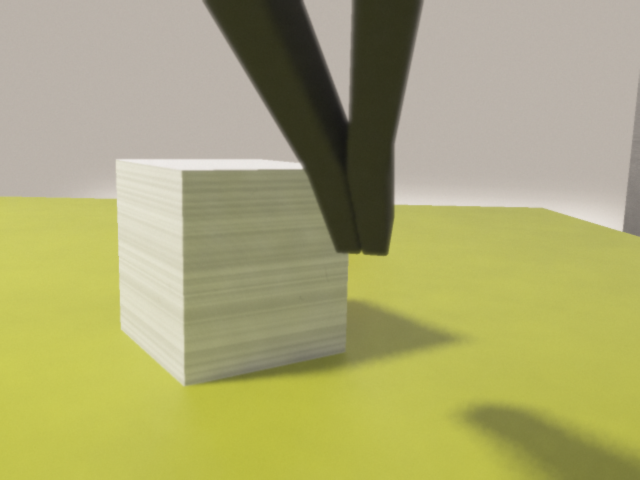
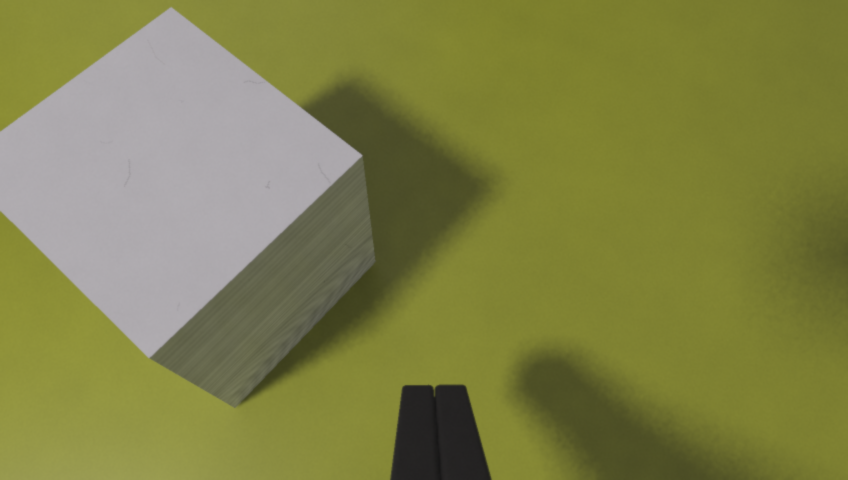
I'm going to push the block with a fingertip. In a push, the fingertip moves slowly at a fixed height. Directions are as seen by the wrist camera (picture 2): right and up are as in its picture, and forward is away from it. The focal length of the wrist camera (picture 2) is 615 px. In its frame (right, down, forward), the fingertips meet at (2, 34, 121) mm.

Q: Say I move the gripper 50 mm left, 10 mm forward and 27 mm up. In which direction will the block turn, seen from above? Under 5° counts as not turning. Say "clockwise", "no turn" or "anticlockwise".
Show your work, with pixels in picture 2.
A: The push goes from (433, 410) to (201, 268).
In picture 2, it goes mostly left.
The center of mass is at (205, 222). Projected to the push's height, it's at (181, 189).
The push's line passes below the center of mass.
Pushing left, below the center of mass, turns it clockwise.
Answer: clockwise

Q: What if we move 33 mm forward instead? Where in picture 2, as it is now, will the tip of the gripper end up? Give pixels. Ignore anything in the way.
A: (431, 373)

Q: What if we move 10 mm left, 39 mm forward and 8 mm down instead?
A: (391, 401)
